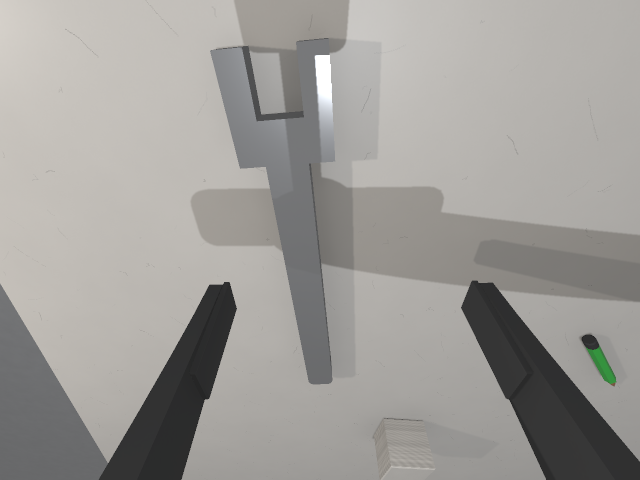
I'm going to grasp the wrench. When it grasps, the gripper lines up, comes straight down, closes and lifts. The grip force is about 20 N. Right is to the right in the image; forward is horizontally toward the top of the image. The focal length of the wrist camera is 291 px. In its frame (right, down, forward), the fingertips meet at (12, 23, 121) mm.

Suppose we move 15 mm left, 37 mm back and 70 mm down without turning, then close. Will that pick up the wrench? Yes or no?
Yes
